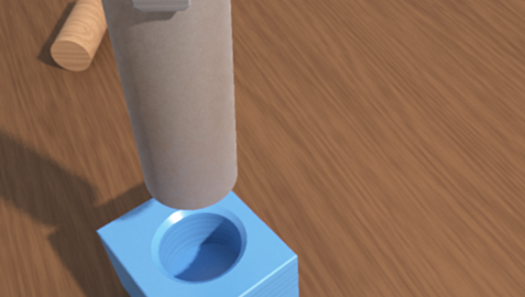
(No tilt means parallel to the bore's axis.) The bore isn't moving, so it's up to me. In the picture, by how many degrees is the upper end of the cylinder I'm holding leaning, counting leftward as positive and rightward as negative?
-3°

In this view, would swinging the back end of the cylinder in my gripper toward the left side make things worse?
No

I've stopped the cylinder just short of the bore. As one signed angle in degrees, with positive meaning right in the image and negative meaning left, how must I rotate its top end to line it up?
-3°

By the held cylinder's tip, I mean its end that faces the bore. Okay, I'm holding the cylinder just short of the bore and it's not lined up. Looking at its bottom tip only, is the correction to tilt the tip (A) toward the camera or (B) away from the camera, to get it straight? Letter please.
A

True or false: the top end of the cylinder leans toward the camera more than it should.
True

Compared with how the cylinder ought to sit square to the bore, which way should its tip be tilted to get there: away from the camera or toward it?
Toward it

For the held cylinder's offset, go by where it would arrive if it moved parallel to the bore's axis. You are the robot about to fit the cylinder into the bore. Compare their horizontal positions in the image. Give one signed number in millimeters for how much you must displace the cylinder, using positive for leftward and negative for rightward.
+2.6 mm
